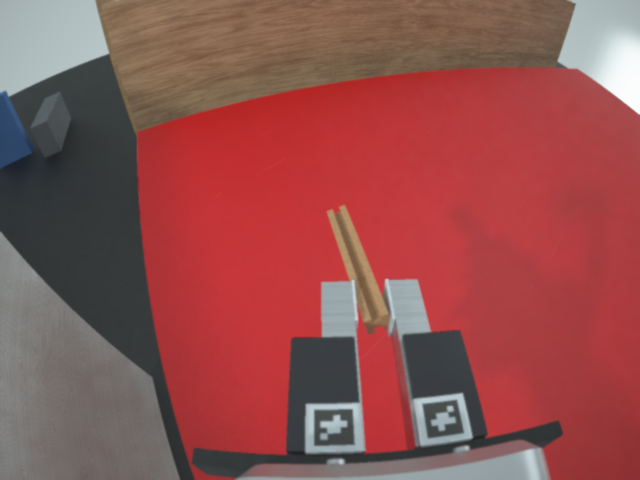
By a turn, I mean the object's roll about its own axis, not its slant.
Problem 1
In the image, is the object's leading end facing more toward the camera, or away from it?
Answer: Away
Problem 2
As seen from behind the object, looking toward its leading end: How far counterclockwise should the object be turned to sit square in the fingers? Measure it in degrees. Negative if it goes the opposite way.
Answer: -16
